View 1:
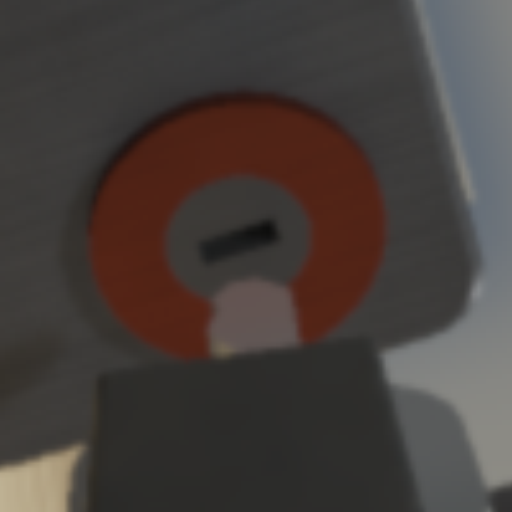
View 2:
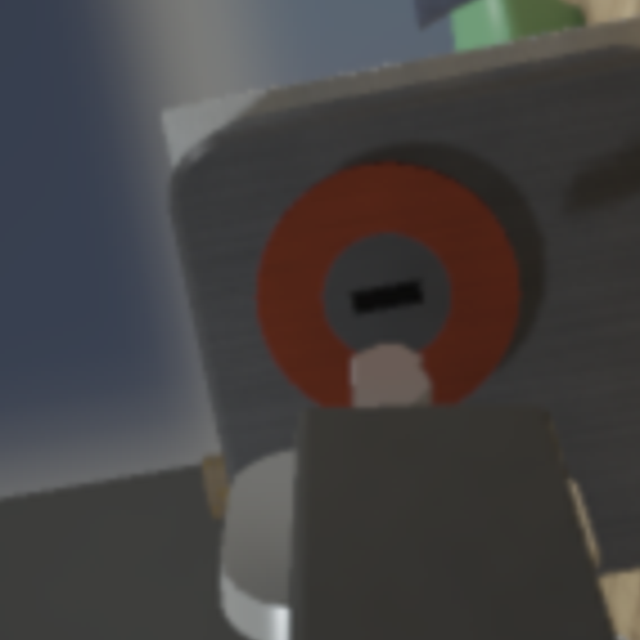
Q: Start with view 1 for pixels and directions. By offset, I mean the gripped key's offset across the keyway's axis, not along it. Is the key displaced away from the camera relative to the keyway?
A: No
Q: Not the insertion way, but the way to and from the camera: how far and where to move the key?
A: 3 mm farther from the camera
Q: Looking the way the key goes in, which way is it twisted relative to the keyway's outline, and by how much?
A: Clockwise, 11°
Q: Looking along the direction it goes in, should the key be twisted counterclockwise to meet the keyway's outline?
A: Yes.
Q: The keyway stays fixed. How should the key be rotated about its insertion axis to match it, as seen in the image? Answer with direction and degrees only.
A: counterclockwise 11 degrees
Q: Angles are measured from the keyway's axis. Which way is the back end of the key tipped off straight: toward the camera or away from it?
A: The back end is tipped toward the camera.
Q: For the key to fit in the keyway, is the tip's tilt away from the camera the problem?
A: Yes
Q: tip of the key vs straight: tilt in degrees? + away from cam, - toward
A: +10°
